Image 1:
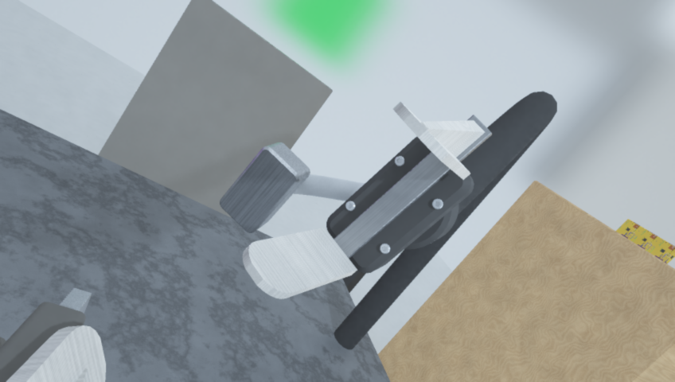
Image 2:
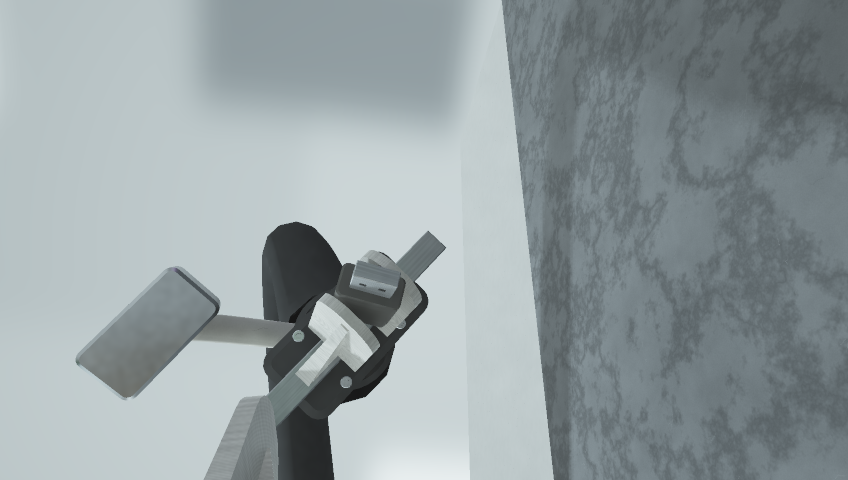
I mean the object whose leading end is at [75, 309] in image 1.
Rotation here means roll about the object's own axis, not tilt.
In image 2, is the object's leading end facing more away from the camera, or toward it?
toward

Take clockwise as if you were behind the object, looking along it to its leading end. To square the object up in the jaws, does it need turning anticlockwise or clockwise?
anticlockwise

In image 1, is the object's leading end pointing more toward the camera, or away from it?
away
